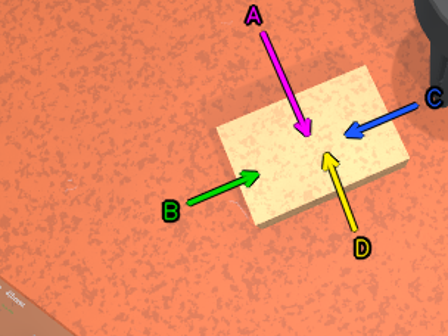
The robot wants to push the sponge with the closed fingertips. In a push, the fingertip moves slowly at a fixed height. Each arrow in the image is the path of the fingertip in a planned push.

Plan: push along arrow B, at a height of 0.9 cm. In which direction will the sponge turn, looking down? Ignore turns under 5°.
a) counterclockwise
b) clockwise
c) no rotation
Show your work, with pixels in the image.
The push goes from (189, 203) to (256, 174).
In the image, it goes mostly right.
The center of mass is at (313, 147).
The push's line passes through the center of mass.
Pushing right, through the center of mass, slides it with almost no turn.
Answer: c
